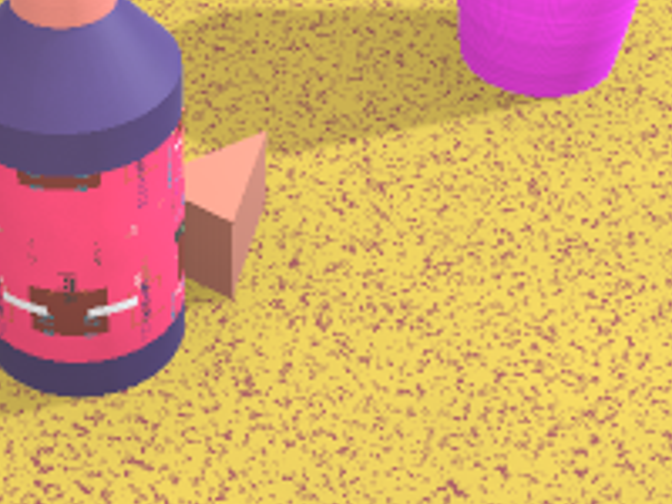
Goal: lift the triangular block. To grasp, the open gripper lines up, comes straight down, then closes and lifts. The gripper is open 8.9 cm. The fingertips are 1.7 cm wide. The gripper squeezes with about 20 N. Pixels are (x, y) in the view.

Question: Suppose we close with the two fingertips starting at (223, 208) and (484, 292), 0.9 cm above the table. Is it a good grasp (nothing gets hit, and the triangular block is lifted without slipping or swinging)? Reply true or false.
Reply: false
